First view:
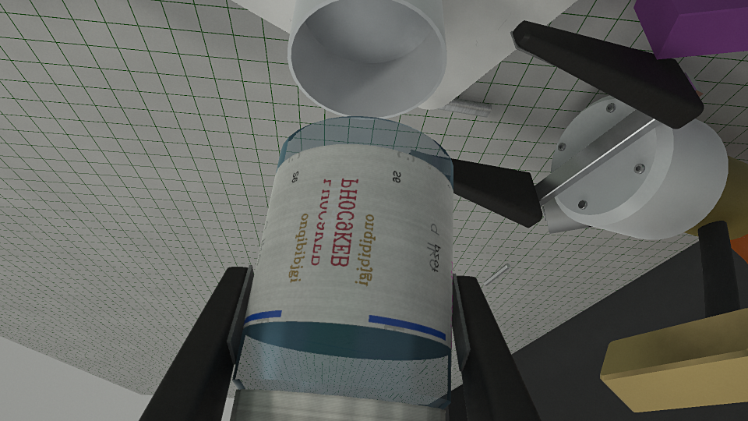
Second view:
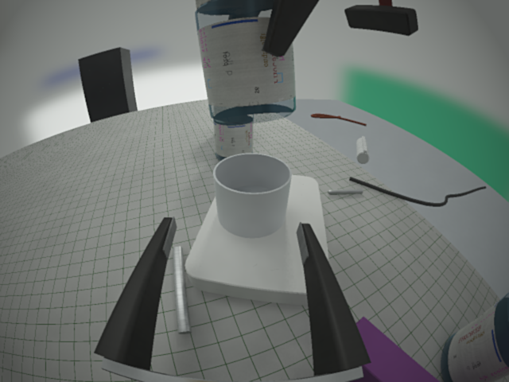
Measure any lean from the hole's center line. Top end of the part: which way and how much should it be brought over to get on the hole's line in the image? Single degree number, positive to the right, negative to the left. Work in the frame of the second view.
6°
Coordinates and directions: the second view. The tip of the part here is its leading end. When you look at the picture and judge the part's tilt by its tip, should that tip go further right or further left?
The tip should go further left.
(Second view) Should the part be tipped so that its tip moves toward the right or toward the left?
Its tip should move toward the left.
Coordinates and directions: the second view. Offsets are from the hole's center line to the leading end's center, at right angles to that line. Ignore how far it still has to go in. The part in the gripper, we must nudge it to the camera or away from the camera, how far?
Away from the camera, 1.6 mm.
